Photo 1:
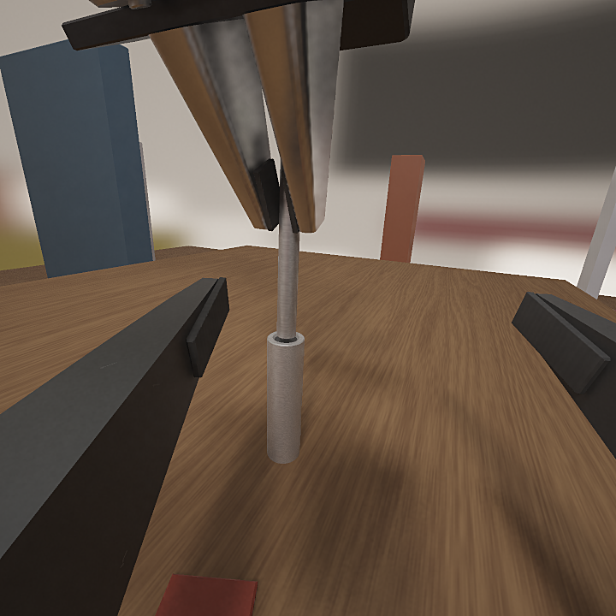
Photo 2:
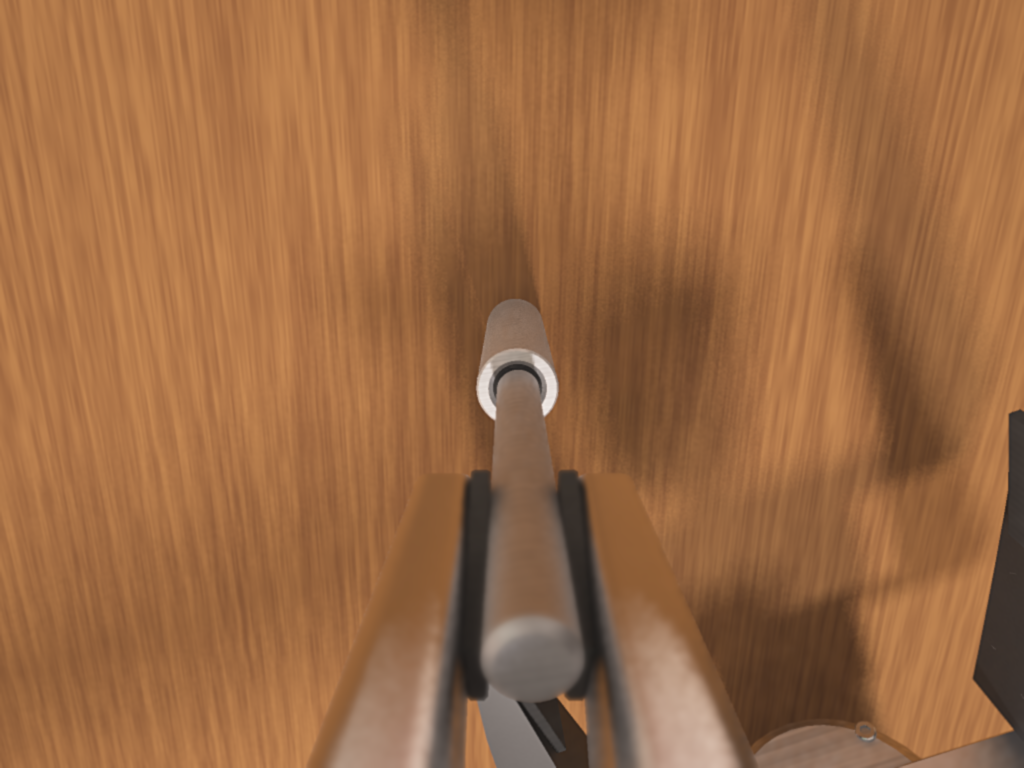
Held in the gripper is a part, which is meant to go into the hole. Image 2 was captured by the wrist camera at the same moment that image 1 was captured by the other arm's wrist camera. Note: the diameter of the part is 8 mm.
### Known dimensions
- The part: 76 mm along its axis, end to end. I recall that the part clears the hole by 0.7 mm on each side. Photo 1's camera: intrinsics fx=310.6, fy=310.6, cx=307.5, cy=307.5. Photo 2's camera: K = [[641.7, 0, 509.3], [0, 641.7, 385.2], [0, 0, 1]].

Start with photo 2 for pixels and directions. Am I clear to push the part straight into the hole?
Yes. It's lined up and straight, so guide it straight in.
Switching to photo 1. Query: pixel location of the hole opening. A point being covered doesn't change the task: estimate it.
(286, 337)
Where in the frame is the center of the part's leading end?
(286, 336)
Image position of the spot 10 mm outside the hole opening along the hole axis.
(286, 314)
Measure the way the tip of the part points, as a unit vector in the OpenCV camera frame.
[-0.05, 0.95, 0.31]
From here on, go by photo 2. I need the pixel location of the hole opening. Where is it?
(517, 389)
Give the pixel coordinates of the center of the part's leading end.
(518, 388)
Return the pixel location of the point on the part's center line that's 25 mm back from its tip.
(520, 435)
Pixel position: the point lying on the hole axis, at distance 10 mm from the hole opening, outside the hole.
(518, 405)
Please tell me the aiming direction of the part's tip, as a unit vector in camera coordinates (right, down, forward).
[0.00, -0.28, 0.96]
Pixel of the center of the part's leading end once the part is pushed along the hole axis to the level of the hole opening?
(518, 388)
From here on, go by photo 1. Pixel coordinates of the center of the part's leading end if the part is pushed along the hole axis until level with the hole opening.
(286, 337)
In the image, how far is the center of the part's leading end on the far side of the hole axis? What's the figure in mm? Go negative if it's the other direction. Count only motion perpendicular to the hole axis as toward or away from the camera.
0.0
